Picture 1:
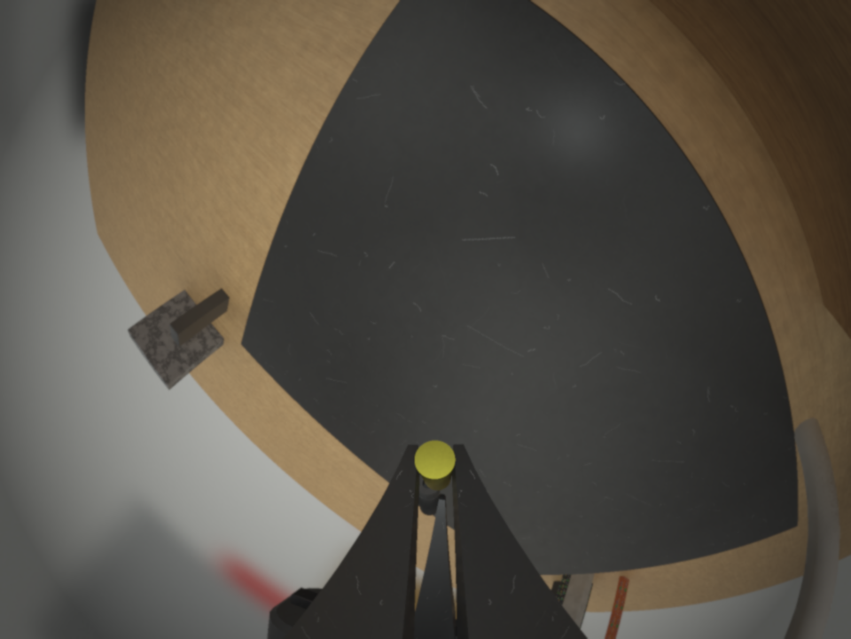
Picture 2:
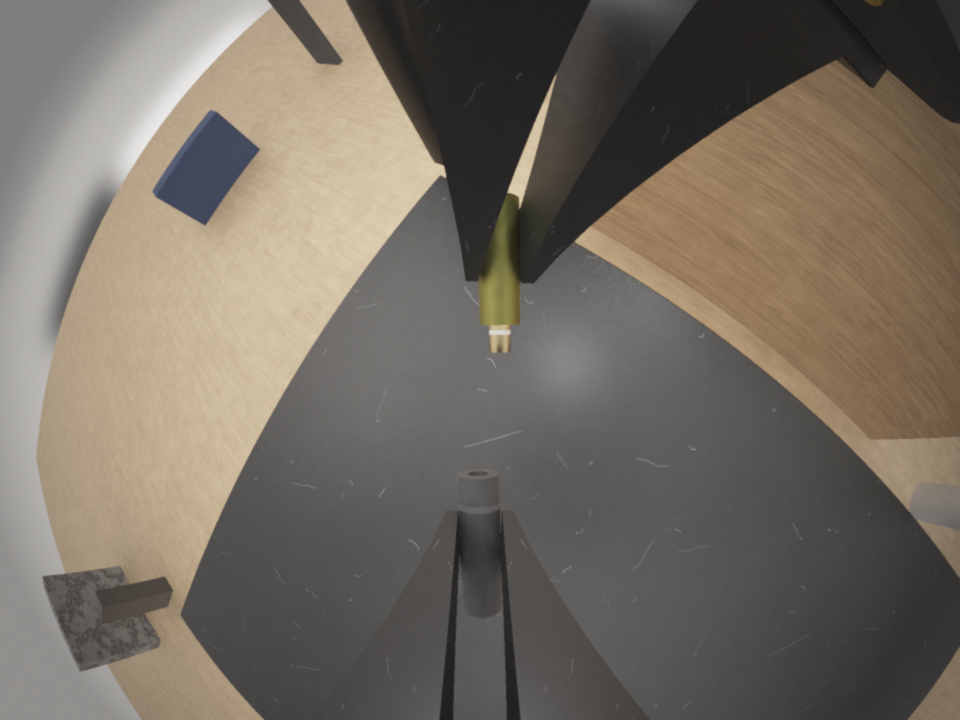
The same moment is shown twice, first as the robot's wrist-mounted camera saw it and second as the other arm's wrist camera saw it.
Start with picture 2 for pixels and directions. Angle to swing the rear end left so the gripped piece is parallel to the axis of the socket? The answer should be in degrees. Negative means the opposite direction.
1
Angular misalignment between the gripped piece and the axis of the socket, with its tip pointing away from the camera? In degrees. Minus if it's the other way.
11
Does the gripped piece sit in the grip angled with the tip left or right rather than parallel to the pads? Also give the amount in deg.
Right, 2 degrees
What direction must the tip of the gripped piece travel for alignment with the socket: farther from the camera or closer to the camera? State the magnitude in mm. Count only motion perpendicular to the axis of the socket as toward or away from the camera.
Farther, 7.3 mm
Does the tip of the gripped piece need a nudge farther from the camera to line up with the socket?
Yes
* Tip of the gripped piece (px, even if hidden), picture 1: (438, 480)
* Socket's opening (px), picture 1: (428, 483)
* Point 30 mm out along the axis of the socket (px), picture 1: (426, 452)
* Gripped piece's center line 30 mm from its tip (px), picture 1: (435, 460)
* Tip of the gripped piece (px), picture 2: (500, 351)
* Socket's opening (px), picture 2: (478, 473)
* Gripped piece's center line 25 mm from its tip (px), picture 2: (497, 229)
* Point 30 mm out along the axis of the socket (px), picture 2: (474, 340)
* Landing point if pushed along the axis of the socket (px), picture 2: (503, 481)
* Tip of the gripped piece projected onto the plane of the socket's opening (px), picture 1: (437, 502)
